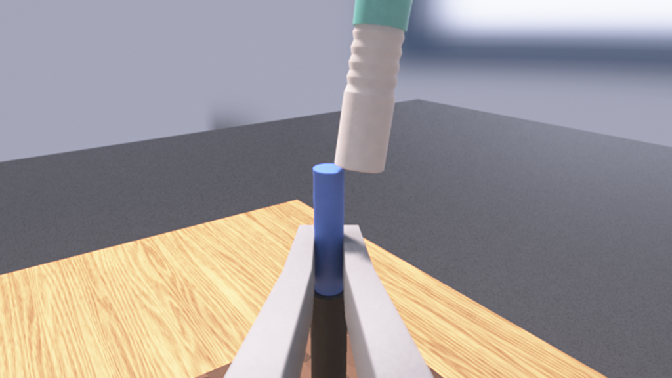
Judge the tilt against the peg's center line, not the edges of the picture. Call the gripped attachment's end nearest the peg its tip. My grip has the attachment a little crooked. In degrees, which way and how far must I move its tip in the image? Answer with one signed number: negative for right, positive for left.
-7.3°
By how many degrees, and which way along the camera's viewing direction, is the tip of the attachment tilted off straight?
8.1° toward the camera
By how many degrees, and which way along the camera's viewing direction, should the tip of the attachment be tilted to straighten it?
8.1° away from the camera
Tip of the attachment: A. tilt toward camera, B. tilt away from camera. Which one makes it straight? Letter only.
B
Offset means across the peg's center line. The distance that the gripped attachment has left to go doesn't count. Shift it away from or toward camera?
Away
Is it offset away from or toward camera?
Toward
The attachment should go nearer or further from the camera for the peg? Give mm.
Further, 3.0 mm.
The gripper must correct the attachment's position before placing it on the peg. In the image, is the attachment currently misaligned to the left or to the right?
To the right
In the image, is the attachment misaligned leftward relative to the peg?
No
